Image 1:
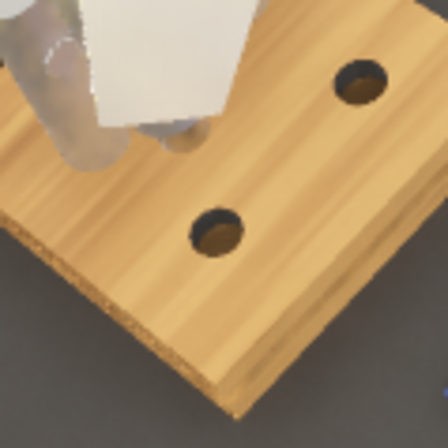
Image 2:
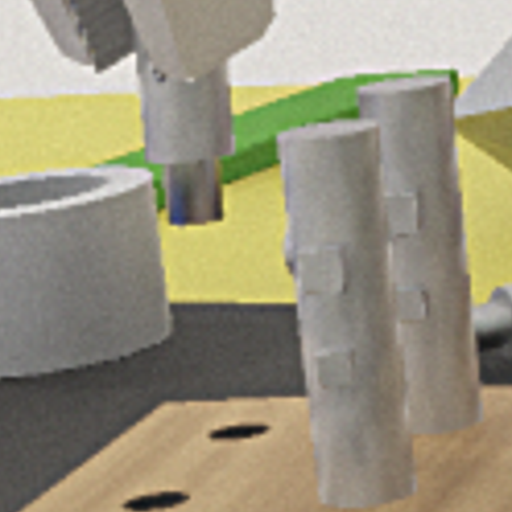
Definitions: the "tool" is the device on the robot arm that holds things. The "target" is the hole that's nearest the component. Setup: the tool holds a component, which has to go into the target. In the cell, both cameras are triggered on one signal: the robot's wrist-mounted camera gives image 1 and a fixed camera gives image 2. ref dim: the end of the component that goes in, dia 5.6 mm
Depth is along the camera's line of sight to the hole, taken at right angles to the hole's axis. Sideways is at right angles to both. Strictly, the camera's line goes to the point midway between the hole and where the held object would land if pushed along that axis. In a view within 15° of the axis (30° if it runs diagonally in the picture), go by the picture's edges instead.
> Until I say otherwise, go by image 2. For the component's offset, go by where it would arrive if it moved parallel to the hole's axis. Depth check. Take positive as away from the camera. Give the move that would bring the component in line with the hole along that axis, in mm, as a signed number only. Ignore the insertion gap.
+1.1

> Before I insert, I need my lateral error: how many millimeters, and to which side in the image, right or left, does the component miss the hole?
1.6 mm, left

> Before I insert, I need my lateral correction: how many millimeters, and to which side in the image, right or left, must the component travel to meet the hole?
1.6 mm, right
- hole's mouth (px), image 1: (216,232)
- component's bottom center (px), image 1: (184,131)
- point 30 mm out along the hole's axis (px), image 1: (145,96)
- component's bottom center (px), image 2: (195,221)
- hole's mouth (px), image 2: (238,432)
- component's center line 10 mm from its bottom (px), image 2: (187,118)
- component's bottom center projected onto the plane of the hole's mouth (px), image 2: (223,436)
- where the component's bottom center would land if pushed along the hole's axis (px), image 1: (232,227)

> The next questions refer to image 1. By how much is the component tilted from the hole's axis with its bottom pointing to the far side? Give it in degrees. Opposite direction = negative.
-1
